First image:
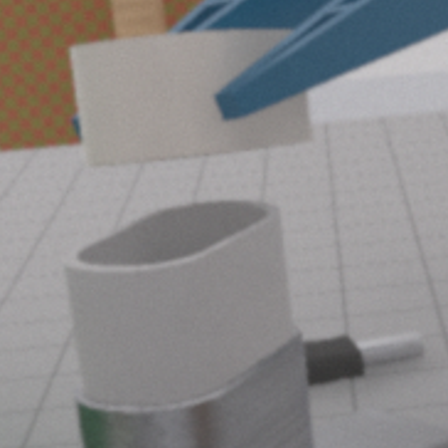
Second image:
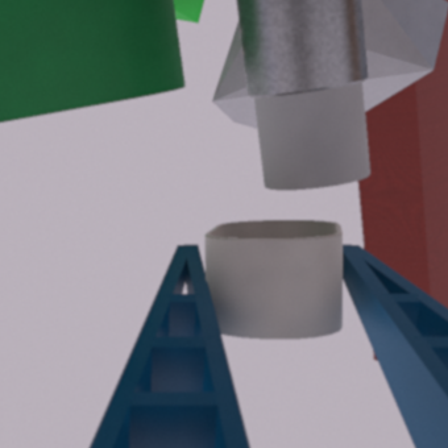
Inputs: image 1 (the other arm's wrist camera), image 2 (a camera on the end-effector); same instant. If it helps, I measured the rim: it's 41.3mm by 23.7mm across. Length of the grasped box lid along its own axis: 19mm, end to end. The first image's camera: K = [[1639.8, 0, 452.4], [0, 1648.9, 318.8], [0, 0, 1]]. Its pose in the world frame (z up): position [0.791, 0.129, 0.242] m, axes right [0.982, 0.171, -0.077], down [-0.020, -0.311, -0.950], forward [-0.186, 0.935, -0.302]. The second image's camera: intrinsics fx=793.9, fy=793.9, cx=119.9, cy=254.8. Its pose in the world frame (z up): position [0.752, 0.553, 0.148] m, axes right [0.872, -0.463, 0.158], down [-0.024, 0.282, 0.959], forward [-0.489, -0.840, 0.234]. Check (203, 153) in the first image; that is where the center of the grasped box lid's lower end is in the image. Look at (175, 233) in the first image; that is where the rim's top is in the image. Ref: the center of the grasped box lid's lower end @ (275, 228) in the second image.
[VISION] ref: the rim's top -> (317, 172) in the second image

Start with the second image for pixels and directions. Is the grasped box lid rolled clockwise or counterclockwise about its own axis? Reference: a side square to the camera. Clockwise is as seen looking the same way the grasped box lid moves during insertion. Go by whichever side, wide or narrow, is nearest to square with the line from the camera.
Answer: counterclockwise
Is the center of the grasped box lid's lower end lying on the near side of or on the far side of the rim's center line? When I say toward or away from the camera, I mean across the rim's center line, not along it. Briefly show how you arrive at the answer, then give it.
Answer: The second image: leading end at (275, 228), rim at (317, 172)
The first image: leading end at (203, 153), rim at (175, 233)
Let g be the gap along the axis, d the offset away from the second image's camera, and s the offset to the right in the second image
s ≈ -10.7 mm
In the second image it looks 11.0 mm out along the axis: 0.99 g - 0.17 d = 11.0
In the first image it looks 6.5 mm across the axis (right is positive): -0.61 d + 0.79 s = 6.5
Solving: g = 6.9 mm, d = -24.5 mm
Answer: near side
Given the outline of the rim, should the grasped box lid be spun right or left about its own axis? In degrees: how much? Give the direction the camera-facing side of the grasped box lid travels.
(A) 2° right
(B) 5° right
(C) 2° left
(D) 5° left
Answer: C
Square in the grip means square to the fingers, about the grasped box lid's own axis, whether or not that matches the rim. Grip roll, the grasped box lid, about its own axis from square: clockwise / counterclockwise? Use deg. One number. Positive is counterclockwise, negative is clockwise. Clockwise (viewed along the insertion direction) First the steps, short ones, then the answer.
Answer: Across its leading end, its midline runs from (211, 228) to (341, 227)
Square in the fingers, that would run from (210, 230) to (339, 226)
So it's rolled about 14° counterclockwise
Answer: 14
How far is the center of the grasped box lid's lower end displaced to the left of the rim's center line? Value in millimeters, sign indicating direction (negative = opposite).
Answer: 10.7
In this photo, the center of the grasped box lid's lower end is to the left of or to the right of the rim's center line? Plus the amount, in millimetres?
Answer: 10.7 mm left
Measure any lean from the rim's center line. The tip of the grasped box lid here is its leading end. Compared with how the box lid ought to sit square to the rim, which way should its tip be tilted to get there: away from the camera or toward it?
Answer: Toward it
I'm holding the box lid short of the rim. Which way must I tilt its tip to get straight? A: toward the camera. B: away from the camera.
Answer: A
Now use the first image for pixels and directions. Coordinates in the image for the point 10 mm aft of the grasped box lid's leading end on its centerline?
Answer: (196, 94)
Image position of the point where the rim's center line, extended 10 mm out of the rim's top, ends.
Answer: (167, 170)
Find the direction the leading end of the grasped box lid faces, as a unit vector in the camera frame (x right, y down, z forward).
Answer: [0.10, 0.99, 0.13]
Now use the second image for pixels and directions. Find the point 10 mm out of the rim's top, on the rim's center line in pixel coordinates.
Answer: (321, 212)
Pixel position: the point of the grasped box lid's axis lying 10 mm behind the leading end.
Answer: (275, 274)
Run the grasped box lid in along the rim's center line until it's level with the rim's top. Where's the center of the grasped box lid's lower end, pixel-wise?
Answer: (271, 197)
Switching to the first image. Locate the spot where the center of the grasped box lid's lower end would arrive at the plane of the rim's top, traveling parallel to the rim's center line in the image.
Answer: (208, 193)
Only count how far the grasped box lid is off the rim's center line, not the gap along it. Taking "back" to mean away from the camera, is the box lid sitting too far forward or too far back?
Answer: too far back
